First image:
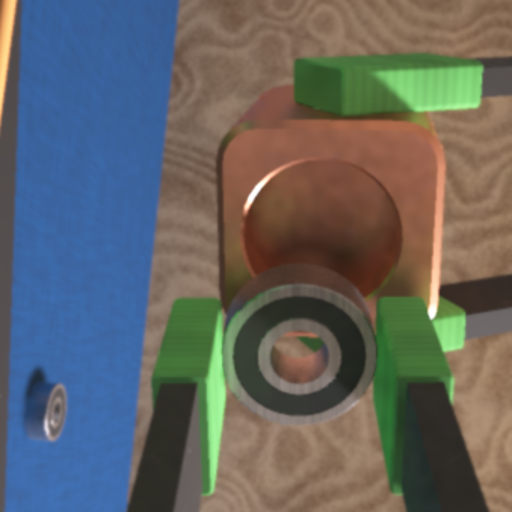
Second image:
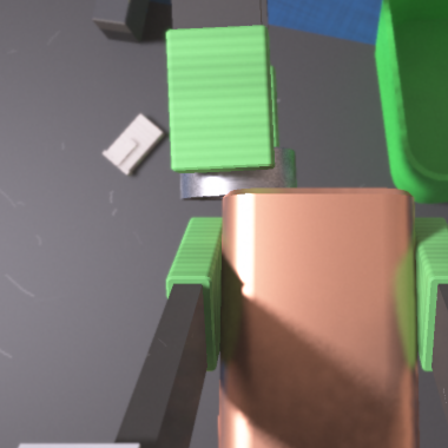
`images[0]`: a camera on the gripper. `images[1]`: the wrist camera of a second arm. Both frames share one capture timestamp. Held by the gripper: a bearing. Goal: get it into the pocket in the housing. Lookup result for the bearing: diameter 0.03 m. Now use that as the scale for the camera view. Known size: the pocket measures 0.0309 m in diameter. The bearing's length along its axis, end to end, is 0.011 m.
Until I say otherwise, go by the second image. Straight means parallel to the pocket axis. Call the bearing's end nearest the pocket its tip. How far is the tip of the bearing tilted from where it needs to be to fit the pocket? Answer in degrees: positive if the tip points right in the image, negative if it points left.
+3°
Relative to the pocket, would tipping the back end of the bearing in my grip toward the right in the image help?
Yes
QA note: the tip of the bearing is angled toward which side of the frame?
Right
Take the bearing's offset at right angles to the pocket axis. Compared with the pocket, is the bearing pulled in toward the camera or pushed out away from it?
Pushed out
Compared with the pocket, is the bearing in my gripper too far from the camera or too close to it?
It's too far from the camera.
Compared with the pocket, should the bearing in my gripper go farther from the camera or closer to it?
It should go closer to the camera.
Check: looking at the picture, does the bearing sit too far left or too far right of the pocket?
Too far left
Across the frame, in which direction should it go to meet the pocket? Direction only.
right
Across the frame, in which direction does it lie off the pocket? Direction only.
left
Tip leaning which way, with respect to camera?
Away from the camera.
